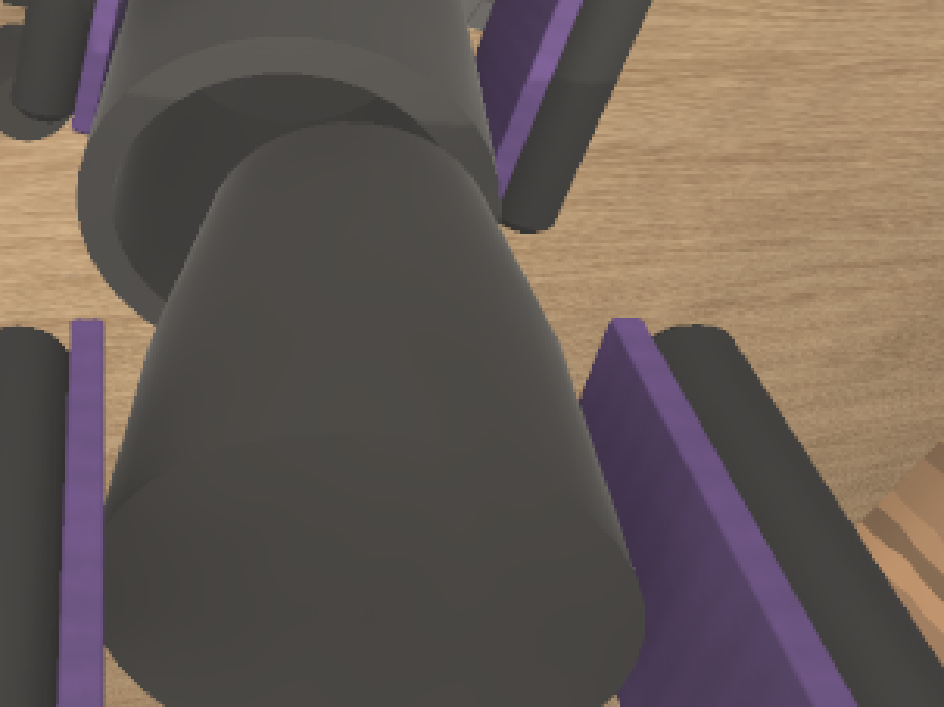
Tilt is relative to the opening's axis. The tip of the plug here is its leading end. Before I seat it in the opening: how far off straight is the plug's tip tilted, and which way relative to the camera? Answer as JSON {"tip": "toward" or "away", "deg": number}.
{"tip": "away", "deg": 4}
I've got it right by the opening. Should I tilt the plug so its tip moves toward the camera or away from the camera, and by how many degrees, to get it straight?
Tip toward the camera, 4°
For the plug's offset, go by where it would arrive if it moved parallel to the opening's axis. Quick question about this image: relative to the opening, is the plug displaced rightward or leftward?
It's displaced rightward.
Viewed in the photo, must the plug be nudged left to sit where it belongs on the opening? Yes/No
Yes
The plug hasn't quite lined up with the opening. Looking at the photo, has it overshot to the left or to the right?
It has overshot to the right.
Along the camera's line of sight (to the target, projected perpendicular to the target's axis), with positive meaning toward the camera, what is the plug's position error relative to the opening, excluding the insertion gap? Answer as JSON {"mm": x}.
{"mm": -0.9}
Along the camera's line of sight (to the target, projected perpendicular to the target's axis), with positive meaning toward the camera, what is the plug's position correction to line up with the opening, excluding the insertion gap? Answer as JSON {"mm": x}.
{"mm": 0.9}
